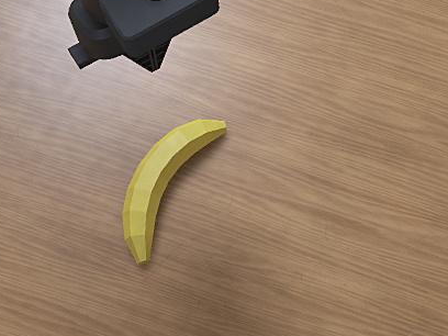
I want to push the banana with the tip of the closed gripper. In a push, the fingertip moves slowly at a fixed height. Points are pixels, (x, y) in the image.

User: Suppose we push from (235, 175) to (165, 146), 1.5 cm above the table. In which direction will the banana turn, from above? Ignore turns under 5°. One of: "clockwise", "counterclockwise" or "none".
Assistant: counterclockwise

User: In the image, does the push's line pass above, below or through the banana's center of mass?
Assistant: Above it

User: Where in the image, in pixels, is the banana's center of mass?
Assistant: (161, 177)

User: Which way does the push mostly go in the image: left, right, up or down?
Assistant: left
